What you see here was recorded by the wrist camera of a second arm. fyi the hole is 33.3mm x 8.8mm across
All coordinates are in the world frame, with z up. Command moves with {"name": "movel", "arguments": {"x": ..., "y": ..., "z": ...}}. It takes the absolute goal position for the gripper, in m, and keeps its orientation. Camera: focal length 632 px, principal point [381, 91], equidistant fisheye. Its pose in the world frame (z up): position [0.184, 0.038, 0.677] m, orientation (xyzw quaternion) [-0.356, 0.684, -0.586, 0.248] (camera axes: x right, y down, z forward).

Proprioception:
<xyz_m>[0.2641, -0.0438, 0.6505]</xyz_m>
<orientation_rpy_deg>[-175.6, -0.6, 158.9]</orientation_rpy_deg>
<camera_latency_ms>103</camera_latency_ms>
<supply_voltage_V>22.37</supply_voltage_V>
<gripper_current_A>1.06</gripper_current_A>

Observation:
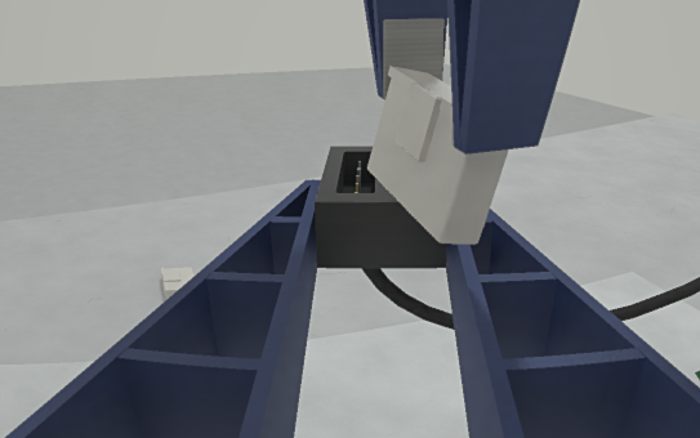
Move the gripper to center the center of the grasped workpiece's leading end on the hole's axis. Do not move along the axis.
{"name": "movel", "arguments": {"x": 0.2990, "y": -0.0554, "z": 0.6494}}
